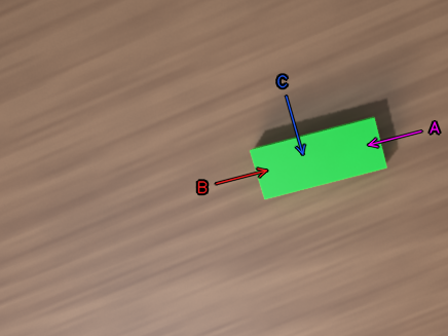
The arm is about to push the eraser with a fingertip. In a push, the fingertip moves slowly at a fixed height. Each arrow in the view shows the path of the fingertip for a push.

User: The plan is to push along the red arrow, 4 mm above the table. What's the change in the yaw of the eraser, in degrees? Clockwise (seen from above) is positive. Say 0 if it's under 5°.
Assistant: 0

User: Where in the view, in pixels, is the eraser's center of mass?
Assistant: (319, 157)

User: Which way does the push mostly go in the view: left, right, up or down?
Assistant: right

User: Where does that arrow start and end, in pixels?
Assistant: From (216, 183) to (266, 170)
